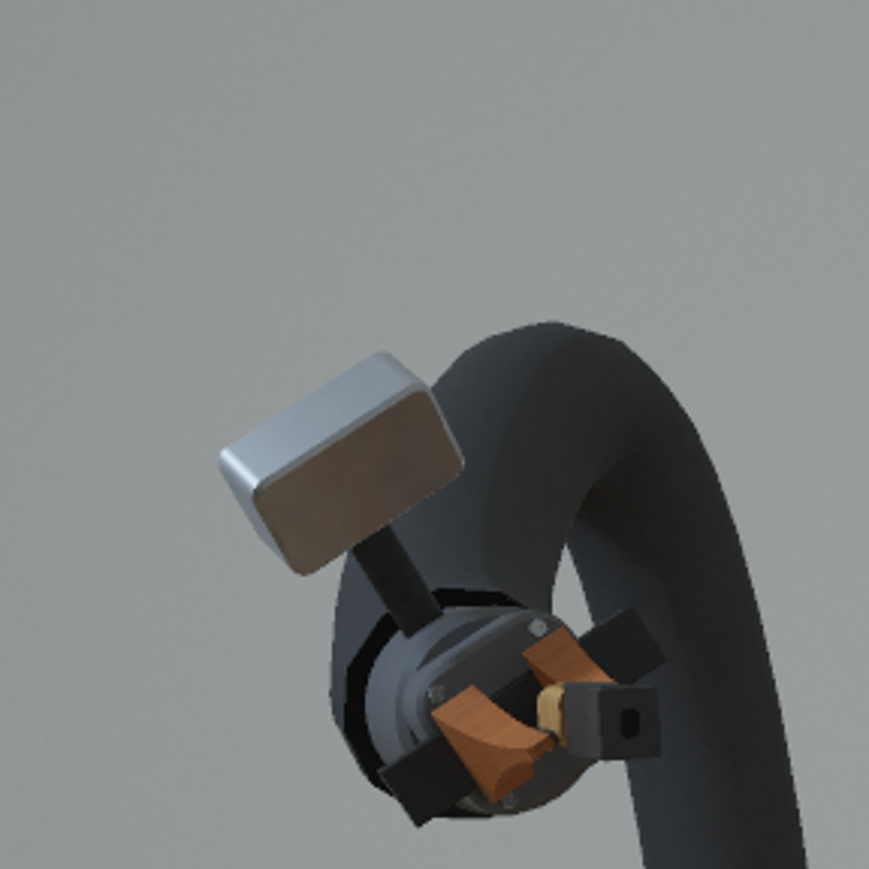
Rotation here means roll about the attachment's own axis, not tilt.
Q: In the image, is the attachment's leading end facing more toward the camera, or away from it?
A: Toward

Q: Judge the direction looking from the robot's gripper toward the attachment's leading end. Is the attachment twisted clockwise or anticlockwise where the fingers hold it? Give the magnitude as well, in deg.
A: 30.1° anticlockwise

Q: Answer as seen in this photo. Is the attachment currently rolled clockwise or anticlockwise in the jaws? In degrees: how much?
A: 30.1° clockwise
